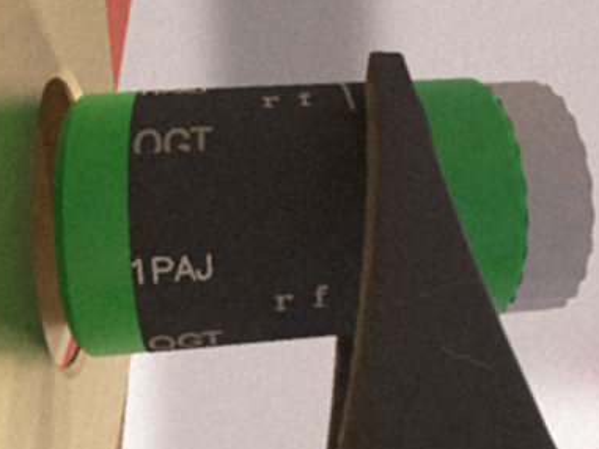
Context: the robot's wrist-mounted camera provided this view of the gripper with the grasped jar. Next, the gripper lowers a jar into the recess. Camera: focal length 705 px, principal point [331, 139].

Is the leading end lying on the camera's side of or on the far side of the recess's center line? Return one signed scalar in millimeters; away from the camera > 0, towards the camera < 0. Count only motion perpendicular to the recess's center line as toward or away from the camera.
-0.7

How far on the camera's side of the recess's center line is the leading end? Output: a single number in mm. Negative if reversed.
0.7

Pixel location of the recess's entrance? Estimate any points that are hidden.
[73, 218]

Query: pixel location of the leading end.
[83, 223]

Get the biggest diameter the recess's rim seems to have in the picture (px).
290 px

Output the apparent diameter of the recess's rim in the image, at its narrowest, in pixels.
64 px

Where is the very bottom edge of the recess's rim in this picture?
[77, 363]

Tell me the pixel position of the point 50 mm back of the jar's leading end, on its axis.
[348, 206]

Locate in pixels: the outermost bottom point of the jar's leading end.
[87, 345]

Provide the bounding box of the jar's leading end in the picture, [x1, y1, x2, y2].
[53, 105, 105, 347]

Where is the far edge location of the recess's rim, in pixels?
[98, 217]

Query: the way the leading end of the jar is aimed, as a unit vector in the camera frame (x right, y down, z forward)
[-0.99, 0.05, -0.14]

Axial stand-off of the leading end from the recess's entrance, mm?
2.0 mm

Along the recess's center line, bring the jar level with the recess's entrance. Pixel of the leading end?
[72, 224]
